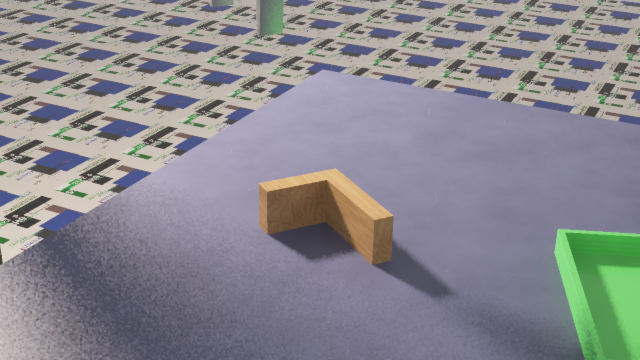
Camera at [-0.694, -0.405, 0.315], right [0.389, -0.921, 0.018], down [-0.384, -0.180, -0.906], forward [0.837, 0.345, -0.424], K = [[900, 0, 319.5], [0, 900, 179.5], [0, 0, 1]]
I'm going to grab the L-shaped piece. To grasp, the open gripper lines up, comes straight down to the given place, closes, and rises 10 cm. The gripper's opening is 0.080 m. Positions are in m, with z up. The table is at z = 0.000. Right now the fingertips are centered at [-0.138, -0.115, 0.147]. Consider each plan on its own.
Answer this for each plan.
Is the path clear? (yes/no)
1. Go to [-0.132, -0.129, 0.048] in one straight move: yes
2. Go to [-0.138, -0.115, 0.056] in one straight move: yes
